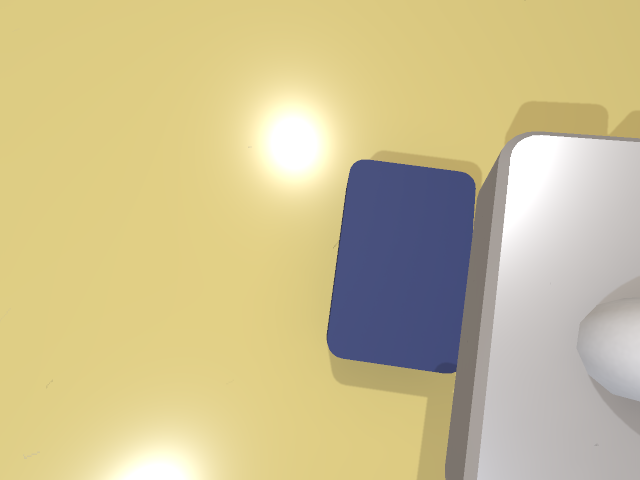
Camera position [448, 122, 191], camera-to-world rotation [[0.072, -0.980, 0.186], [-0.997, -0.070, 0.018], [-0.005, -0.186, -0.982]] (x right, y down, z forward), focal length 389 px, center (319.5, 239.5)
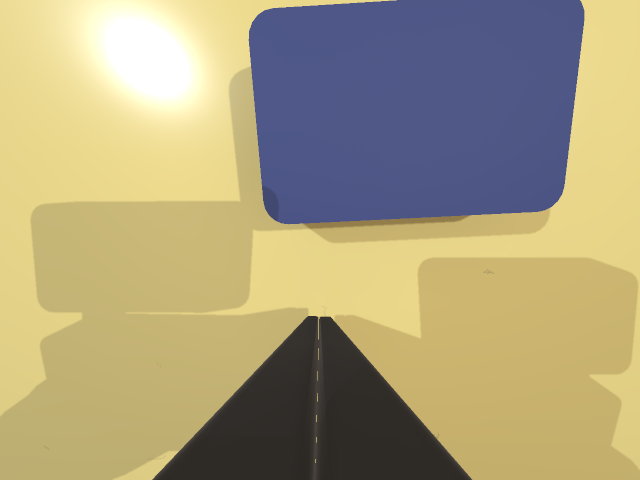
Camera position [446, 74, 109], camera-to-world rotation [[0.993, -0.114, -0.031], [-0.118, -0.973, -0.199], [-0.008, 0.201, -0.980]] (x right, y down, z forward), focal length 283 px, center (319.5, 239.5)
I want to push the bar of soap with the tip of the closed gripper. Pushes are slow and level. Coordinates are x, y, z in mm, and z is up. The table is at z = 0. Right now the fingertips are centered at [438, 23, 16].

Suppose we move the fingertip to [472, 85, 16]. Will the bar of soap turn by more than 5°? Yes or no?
No

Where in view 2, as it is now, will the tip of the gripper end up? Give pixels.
[402, 137]

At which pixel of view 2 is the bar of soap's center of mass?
[400, 125]

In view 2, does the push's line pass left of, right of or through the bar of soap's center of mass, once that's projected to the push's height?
Through it
